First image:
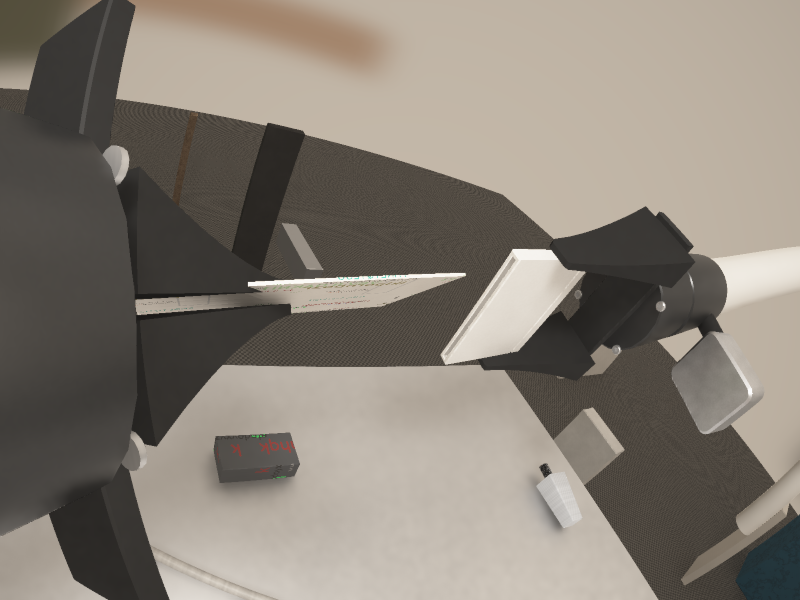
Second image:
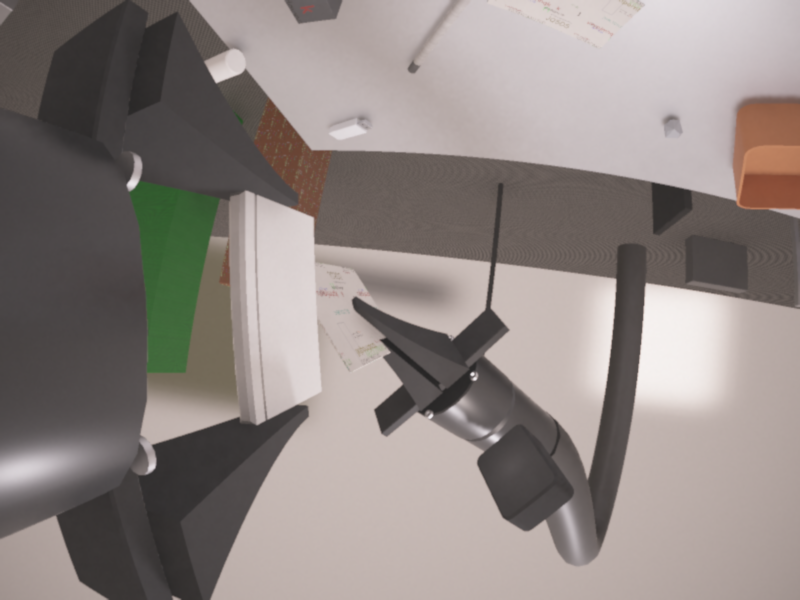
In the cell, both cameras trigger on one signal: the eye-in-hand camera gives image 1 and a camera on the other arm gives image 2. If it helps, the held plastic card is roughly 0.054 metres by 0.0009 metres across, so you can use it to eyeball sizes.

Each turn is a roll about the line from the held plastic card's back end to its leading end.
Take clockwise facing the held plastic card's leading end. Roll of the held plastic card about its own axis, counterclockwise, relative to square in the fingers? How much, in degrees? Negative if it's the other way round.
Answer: -9
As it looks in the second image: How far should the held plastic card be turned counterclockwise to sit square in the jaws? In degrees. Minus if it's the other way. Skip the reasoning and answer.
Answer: 9
